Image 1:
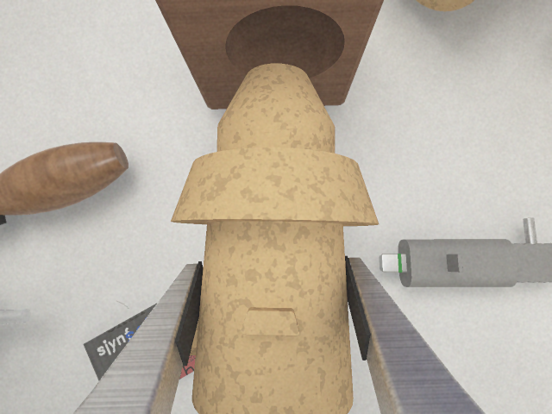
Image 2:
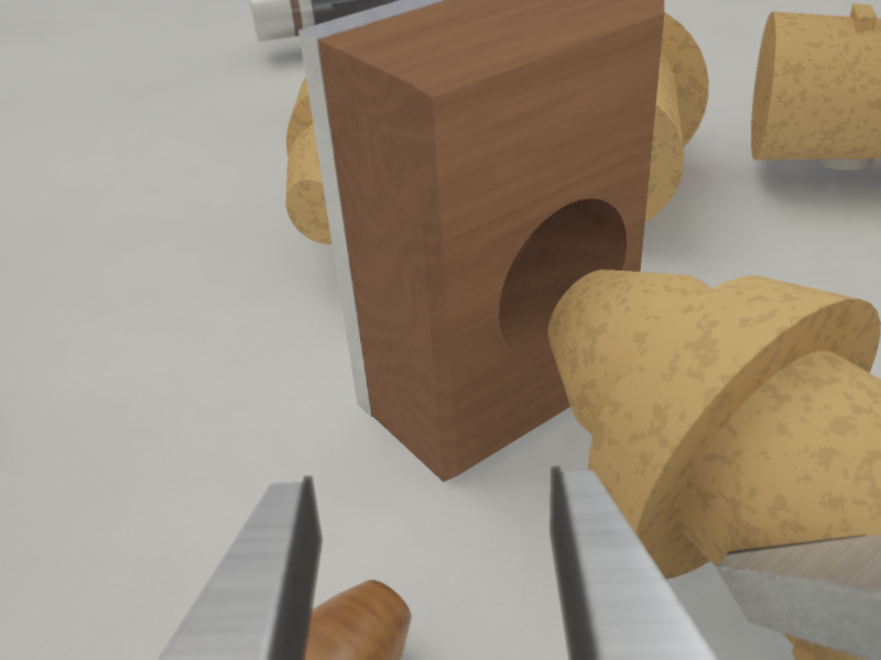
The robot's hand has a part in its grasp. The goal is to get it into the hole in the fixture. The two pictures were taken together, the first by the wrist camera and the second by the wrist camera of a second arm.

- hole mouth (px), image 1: (284, 50)
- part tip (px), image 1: (276, 79)
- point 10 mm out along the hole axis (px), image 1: (285, 86)
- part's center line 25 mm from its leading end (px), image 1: (275, 175)
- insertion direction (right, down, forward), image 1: [-0.02, -0.99, 0.16]
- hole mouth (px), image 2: (565, 280)
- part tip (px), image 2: (584, 311)
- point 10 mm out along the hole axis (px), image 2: (607, 306)
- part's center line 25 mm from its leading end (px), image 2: (696, 397)
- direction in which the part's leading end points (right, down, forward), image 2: [-0.58, -0.54, 0.62]
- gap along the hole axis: 6.9 mm
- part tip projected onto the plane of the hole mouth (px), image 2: (555, 293)
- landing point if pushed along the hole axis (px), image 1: (276, 55)

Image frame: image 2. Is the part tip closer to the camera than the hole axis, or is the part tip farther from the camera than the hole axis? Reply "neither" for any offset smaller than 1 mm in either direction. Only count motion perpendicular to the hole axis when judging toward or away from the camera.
neither

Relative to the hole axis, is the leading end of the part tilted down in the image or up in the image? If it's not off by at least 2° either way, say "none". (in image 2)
up

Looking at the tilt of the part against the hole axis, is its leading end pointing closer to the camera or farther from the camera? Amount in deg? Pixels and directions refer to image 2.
2° closer

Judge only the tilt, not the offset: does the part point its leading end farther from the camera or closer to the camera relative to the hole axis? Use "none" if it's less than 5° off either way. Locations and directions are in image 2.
none

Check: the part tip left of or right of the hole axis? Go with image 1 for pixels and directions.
left
